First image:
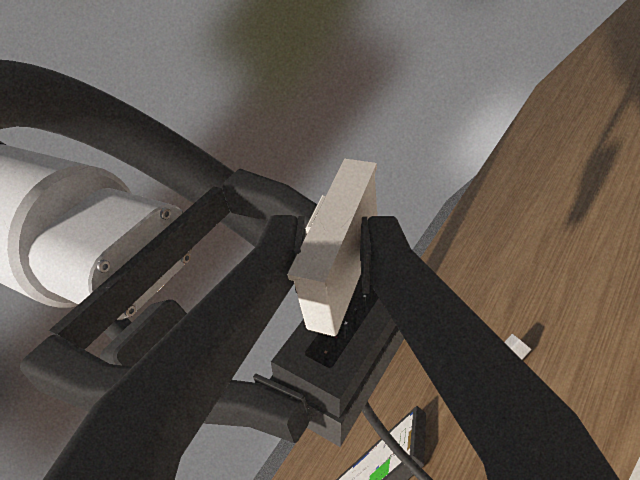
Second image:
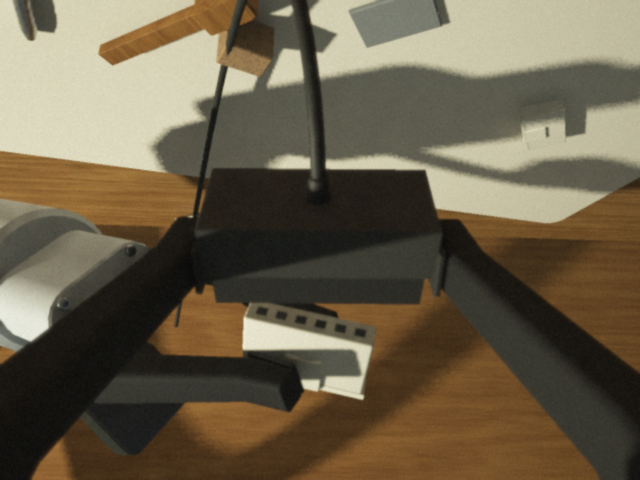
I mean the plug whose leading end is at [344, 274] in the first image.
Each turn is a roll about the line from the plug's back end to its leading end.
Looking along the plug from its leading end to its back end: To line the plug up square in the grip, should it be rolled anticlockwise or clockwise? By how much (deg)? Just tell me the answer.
Clockwise, 19°

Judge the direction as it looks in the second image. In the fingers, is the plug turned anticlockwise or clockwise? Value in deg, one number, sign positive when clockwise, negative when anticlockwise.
-19
